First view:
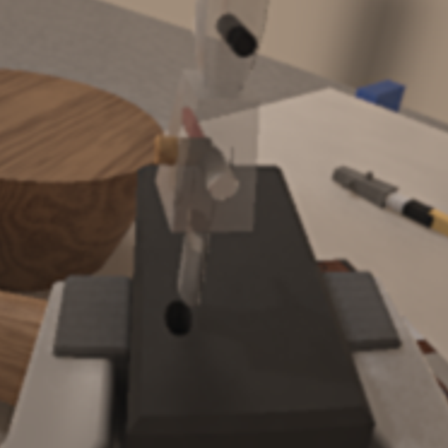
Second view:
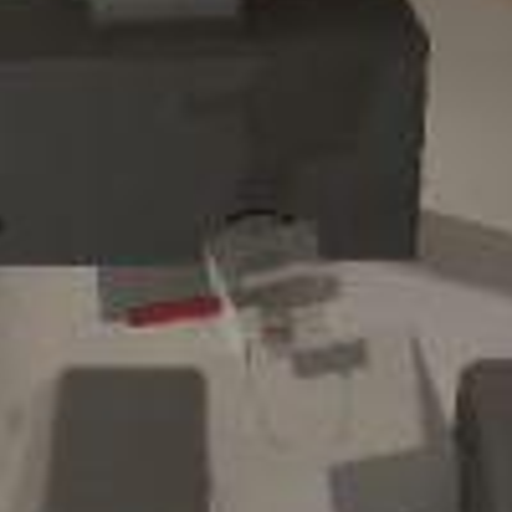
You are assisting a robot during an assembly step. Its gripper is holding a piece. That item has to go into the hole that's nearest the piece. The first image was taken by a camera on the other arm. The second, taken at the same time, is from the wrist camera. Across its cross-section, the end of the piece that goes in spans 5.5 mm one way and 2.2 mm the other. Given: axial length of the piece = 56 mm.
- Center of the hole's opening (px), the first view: (178, 317)
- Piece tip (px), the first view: (188, 291)
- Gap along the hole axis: 2.9 mm
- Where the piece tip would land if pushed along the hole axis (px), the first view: (187, 313)
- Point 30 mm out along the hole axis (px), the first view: (184, 51)
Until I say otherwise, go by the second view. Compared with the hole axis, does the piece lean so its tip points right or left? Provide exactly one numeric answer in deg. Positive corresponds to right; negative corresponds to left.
-3.3
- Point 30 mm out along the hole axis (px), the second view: (282, 390)
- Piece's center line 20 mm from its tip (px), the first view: (213, 125)
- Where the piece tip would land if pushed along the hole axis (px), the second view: (250, 213)
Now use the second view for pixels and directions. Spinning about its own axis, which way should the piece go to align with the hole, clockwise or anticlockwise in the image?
It should go clockwise.
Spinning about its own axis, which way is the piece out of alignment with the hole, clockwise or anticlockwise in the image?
It's out anticlockwise.
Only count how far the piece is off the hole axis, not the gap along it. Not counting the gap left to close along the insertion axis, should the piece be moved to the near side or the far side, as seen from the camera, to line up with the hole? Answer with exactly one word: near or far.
far
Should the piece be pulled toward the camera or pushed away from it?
pushed
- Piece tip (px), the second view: (252, 226)
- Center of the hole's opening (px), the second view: (258, 222)
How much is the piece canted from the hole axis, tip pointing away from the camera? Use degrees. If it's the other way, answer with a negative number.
4.9
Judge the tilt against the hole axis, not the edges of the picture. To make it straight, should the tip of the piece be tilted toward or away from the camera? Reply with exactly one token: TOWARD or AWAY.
TOWARD
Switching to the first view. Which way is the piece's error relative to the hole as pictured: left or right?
Right
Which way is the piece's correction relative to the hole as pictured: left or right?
Left
